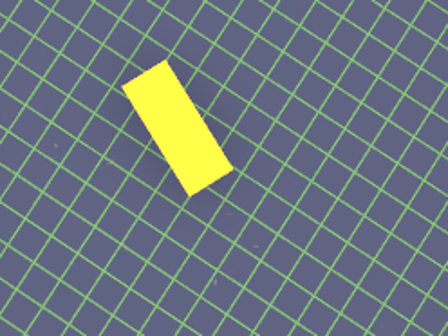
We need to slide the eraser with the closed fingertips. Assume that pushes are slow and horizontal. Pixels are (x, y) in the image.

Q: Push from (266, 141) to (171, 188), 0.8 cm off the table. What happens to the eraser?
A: It slides, and turns clockwise by about 50° (seen from above).
